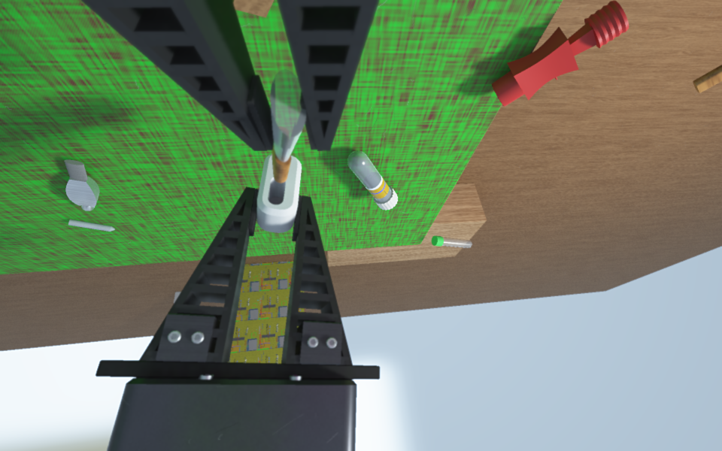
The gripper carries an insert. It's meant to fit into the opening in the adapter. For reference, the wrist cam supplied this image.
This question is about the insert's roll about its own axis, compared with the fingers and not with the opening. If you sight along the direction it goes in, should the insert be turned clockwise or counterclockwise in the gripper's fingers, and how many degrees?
Clockwise, 7.3 degrees
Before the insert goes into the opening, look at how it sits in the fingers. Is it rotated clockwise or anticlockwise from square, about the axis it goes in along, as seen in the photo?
It's rotated anticlockwise from square.
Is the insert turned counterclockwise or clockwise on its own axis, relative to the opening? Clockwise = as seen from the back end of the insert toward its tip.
Counterclockwise
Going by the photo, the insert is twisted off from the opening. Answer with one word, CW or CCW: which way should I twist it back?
CW
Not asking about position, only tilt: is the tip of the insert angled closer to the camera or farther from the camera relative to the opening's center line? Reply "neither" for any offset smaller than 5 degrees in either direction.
Farther
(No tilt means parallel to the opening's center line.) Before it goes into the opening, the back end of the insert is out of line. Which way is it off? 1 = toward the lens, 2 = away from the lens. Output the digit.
1
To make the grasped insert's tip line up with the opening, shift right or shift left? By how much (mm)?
0.1 mm right
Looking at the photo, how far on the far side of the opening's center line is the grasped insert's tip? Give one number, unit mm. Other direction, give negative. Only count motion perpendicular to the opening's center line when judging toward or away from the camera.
-1.9
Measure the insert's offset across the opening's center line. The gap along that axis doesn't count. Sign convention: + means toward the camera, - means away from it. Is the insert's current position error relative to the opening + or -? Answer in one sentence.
The error is +.
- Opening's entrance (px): (277, 190)
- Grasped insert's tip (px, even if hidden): (279, 166)
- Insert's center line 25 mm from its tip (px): (283, 141)
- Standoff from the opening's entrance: 20.7 mm
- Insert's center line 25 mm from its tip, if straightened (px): (283, 123)
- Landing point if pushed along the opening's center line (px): (276, 193)
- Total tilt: 18.6 degrees
